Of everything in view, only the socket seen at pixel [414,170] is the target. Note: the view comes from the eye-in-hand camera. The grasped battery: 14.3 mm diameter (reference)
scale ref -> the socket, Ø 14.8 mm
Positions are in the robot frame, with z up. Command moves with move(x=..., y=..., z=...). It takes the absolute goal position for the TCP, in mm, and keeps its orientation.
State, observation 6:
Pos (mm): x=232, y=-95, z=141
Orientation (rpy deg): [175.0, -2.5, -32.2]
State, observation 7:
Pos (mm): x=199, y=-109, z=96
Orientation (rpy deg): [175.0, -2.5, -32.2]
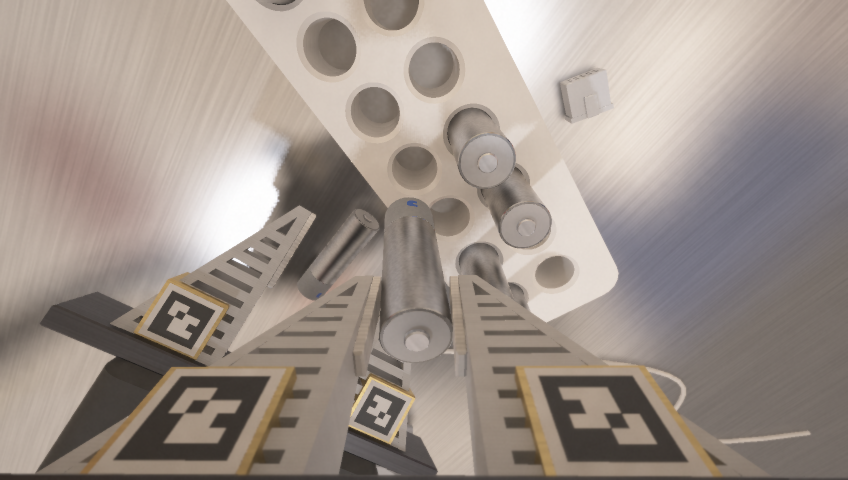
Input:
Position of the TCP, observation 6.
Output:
x=232, y=-95, z=141
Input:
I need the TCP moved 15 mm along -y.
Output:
move(x=199, y=-124, z=96)
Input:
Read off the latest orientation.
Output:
[175.0, -2.5, -32.2]
